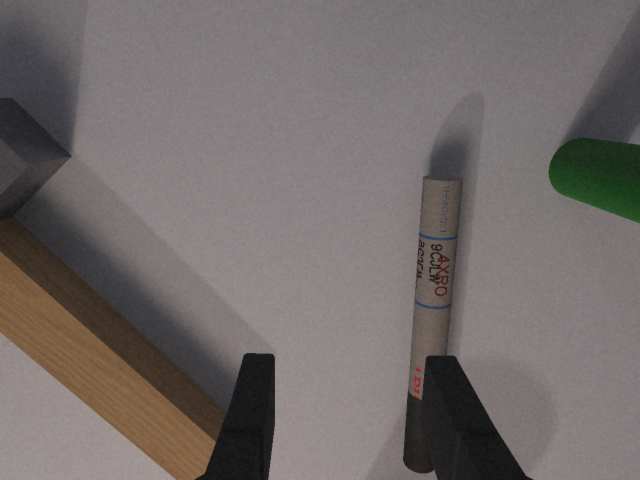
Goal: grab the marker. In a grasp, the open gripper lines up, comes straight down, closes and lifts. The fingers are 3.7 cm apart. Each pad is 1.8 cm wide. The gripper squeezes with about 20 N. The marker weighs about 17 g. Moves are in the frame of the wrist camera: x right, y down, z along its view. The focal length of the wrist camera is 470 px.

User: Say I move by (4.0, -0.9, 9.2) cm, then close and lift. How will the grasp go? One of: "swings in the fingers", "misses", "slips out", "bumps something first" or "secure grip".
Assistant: secure grip
